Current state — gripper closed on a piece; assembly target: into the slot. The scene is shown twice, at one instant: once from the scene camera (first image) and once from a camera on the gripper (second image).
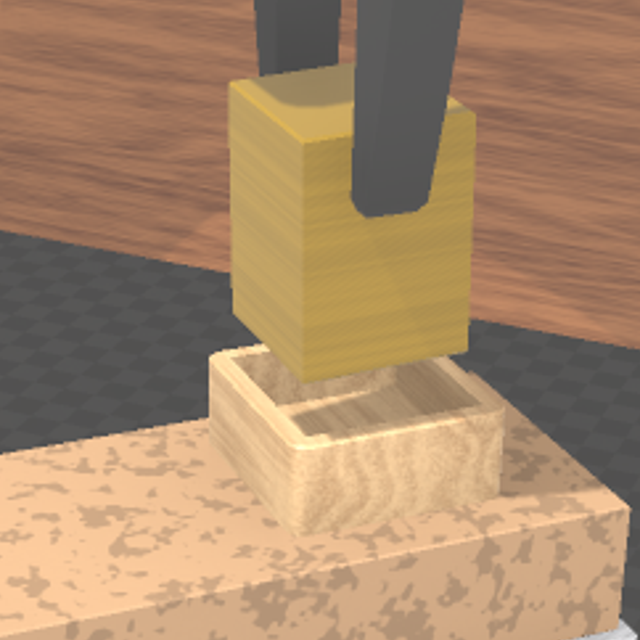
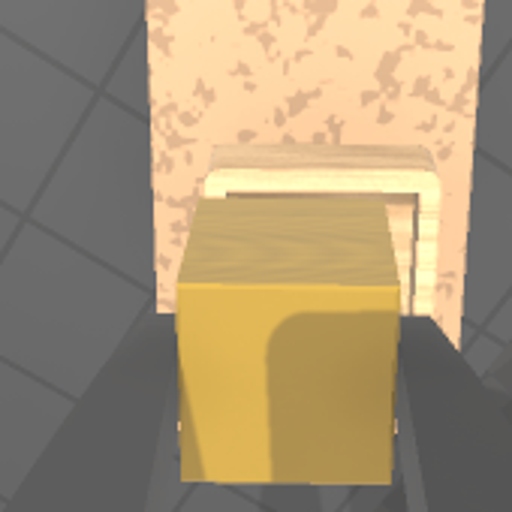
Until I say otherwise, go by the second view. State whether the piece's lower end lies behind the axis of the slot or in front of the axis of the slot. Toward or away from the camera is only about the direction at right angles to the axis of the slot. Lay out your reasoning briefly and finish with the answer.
The second view: leading end at (290, 285), slot at (321, 282)
The first view: leading end at (347, 333), slot at (354, 380)
Let g be the gap along the axis, d the offset away from the second view's camera, and s the offset to the right in the second view
s ≈ -4.4 mm
In the second view it looks 0.2 mm out along the axis: 0.36 g + 0.93 d + 0.03 s = 0.2
In the first view it looks 6.6 mm out along the axis: 0.9 g + 0.2 d + 0.38 s = 6.6
Solving: g = 10.0 mm, d = -3.5 mm
Answer: in front
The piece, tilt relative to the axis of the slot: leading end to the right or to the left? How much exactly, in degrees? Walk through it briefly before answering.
Leading end at (290, 285)
30 mm back along its center line: (287, 370)
If it were straight, that would be at (289, 377)
The difference has a component of 1.5 px to the left
At about 8.39 px/mm, that's 1.5 / 8.39 = 0.2 mm
Its tail end leans asin(0.2 / 30) = 0° that way
Answer: 0°
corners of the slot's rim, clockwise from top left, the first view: (230, 357), (398, 329), (482, 404), (305, 437)
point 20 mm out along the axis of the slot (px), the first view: (358, 254)
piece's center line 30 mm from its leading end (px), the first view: (349, 134)
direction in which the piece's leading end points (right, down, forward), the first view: [0.01, 0.87, 0.49]
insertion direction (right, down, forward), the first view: [-0.01, 0.88, 0.47]
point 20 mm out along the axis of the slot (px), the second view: (323, 336)
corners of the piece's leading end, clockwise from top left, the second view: (202, 199), (380, 201), (374, 366), (205, 364)
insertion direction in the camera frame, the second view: [0.02, -0.44, 0.90]
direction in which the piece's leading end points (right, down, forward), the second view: [0.03, -0.41, 0.91]
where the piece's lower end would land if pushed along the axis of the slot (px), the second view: (290, 260)
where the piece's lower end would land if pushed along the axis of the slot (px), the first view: (345, 397)
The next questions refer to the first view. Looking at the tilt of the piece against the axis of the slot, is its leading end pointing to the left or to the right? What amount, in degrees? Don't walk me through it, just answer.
right, 1°
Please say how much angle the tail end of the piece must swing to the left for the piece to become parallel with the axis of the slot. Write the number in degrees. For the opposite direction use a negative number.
-1
